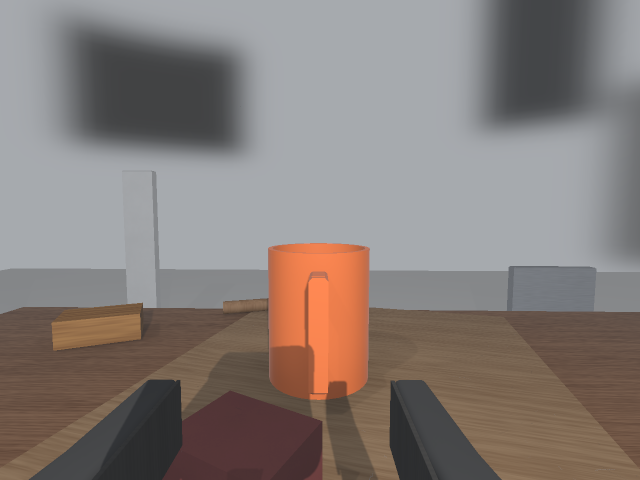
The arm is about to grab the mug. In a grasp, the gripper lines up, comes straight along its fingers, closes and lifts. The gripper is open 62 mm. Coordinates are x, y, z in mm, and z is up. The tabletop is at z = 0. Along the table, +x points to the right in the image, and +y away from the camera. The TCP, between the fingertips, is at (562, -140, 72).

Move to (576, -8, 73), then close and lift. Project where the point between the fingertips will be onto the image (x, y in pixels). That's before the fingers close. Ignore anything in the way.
(324, 299)

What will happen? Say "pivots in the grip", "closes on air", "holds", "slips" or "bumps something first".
holds

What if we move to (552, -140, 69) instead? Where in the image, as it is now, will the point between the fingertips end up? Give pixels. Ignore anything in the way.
(252, 423)

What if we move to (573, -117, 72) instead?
(322, 376)

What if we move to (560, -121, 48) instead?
(285, 446)

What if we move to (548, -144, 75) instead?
(235, 410)
